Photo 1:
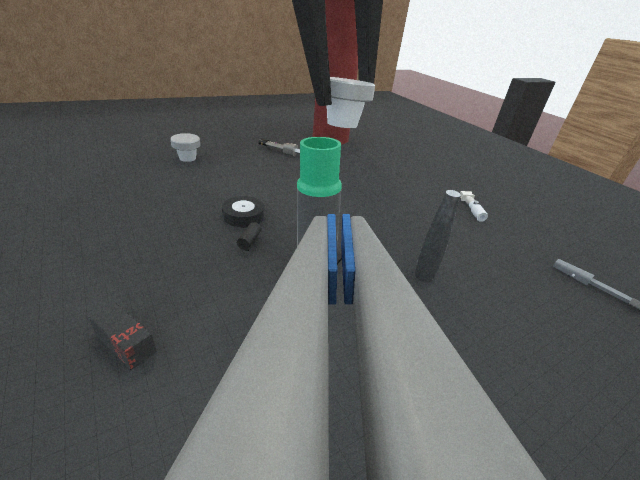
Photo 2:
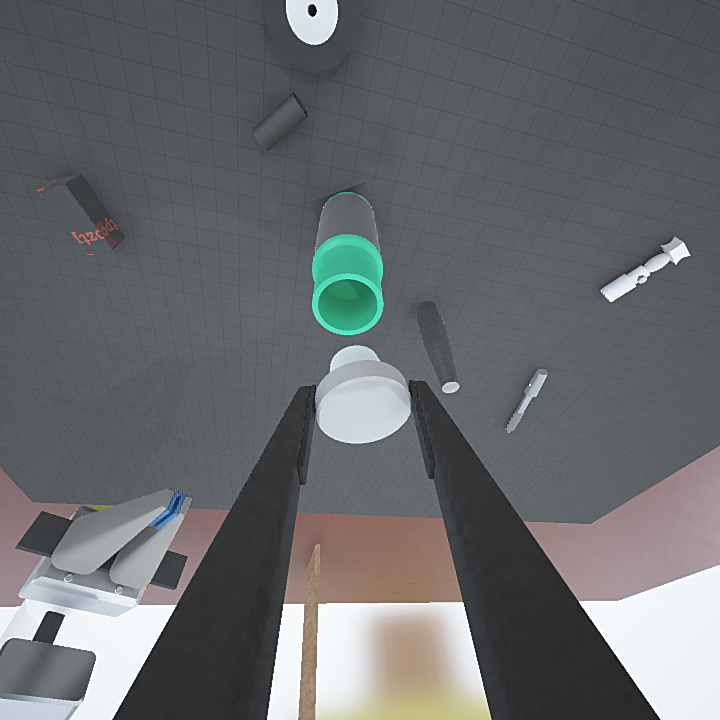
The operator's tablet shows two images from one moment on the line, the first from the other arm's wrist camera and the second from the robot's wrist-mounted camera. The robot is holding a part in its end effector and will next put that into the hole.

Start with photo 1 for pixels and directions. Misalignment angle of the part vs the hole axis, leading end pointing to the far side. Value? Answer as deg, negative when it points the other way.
-6
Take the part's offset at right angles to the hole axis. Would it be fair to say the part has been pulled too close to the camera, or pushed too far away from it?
pulled
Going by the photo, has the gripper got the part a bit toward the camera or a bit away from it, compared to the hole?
A bit toward the camera, 11.4 mm.
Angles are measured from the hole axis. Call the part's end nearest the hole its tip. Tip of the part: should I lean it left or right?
Right.
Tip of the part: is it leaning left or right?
Left.
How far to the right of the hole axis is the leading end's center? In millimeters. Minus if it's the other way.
15.0
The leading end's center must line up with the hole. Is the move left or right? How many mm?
Left, 15.0 mm
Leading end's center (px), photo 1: (342, 124)
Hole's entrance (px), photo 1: (320, 143)
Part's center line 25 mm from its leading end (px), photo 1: (347, 86)
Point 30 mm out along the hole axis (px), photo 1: (322, 101)
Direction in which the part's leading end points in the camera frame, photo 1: [-0.12, 0.88, 0.46]
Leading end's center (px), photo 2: (354, 364)
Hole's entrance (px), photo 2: (347, 306)
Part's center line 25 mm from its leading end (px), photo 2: (363, 406)
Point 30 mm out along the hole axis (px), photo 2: (348, 349)
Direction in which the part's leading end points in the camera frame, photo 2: [-0.16, -0.63, 0.76]
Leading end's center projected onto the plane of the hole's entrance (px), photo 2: (353, 340)
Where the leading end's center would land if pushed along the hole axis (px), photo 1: (340, 149)
